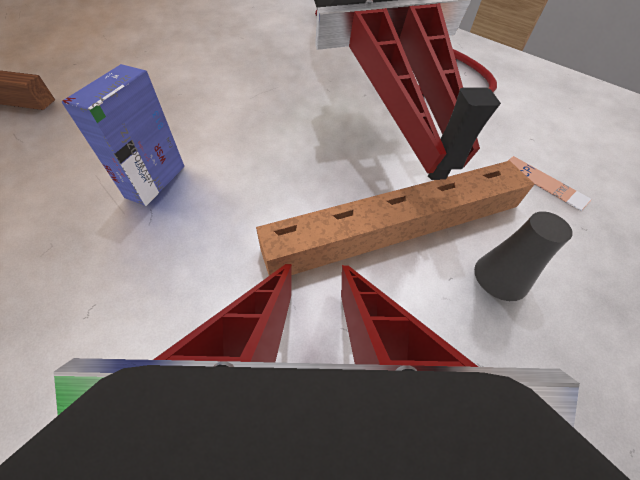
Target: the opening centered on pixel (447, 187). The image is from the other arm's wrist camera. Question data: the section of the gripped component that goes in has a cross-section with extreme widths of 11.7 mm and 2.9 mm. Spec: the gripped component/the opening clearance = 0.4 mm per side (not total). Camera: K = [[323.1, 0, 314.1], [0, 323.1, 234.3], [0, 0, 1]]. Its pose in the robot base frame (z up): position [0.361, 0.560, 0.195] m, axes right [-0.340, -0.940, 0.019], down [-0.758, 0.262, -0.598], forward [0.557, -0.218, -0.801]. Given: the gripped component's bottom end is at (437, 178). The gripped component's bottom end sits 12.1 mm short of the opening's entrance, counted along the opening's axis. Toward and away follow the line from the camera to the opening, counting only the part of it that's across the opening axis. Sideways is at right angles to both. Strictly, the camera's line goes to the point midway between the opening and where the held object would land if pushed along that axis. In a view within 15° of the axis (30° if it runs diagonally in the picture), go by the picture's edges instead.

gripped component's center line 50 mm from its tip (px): (479, 96)
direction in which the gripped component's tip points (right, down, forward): [-0.06, 0.57, 0.82]
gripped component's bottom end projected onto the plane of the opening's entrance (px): (431, 193)

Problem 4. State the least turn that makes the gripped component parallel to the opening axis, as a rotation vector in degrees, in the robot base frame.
[-1, 3, 0]

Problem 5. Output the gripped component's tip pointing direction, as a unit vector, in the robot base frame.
[0.04, 0.02, -1.00]

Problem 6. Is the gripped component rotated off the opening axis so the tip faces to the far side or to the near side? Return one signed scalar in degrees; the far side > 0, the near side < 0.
1

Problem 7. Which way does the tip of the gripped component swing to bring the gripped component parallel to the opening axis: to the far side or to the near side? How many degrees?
near side, 1°

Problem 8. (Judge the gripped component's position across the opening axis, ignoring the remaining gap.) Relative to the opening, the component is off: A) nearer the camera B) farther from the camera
A

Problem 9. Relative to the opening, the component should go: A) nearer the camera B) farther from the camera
B

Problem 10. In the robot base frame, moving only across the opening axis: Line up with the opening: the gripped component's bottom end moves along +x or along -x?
+x

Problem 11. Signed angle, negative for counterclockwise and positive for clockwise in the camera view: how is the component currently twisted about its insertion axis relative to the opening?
13°

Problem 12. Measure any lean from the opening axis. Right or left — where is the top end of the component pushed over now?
It is pushed over to the right.

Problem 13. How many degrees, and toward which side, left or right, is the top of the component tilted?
3 degrees, right
